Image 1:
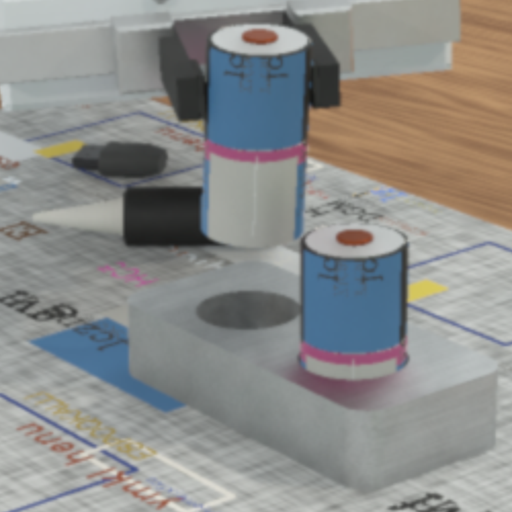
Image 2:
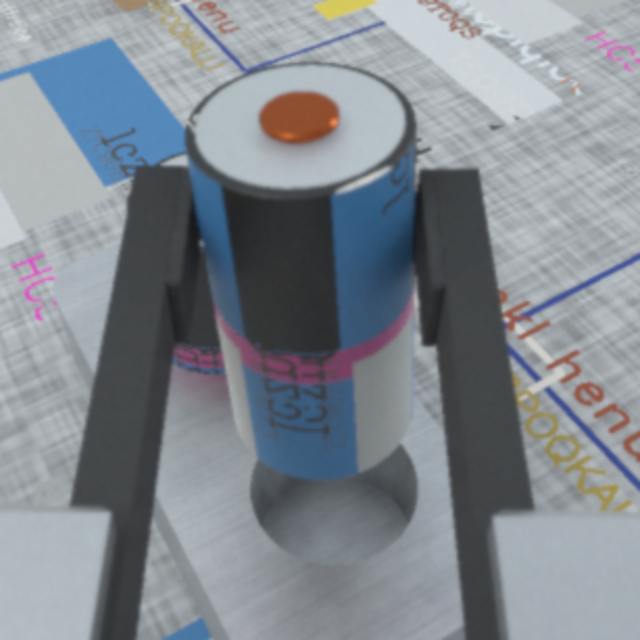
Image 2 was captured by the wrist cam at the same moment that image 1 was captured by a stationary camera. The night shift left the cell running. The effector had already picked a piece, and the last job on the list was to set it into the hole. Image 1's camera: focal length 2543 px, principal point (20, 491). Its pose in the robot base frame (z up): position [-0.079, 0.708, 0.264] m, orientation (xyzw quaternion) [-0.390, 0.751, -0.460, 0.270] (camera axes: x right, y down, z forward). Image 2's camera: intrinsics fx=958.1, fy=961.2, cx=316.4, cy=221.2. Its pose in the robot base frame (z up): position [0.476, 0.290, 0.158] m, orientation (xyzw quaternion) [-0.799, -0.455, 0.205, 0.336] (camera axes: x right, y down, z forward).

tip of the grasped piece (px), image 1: (252, 229)
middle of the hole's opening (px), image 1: (248, 309)
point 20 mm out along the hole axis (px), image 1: (247, 236)
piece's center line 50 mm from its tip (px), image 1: (259, 39)
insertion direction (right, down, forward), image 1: [0.05, 0.90, 0.43]
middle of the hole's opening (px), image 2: (334, 484)
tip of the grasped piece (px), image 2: (323, 404)
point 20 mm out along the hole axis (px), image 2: (332, 412)
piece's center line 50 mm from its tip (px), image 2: (299, 121)
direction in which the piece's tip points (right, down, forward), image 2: [0.06, 0.75, 0.65]
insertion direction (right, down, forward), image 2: [0.02, 0.72, 0.69]
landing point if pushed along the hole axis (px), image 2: (326, 485)
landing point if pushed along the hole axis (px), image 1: (253, 309)
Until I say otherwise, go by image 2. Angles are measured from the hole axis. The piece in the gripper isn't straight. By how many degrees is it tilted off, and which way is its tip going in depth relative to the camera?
3°, tip toward the camera
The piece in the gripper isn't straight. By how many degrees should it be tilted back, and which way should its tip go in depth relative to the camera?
3°, tip away from the camera
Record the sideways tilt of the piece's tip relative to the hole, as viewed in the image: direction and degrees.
Right, 2°
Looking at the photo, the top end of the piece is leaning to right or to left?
left
